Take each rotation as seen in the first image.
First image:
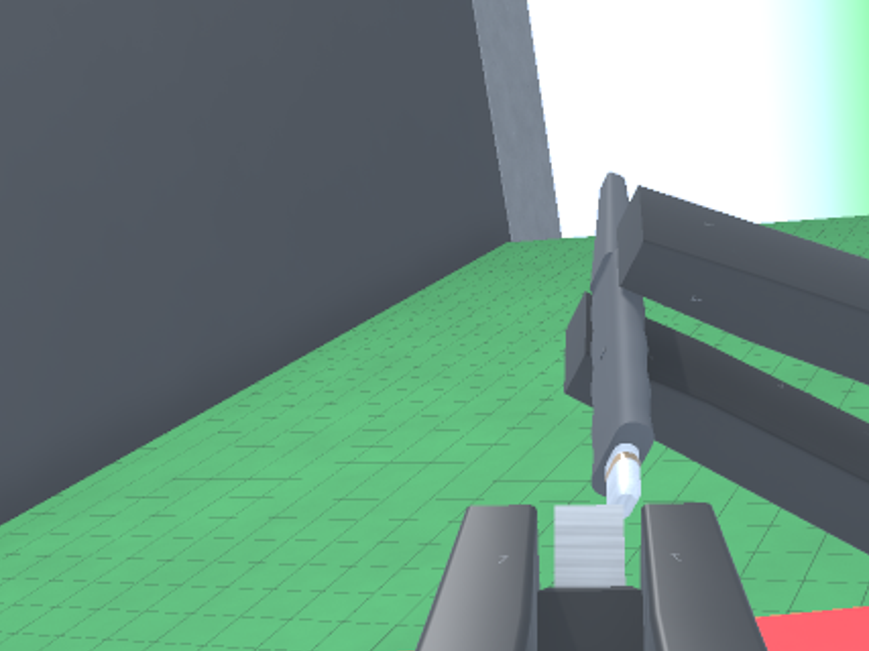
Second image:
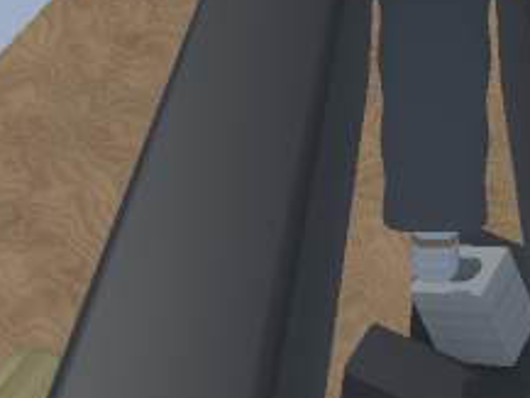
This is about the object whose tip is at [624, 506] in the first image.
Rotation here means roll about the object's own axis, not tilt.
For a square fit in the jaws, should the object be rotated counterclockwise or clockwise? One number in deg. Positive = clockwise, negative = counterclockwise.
1
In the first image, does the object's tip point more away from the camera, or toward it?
toward
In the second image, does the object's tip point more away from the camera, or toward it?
away
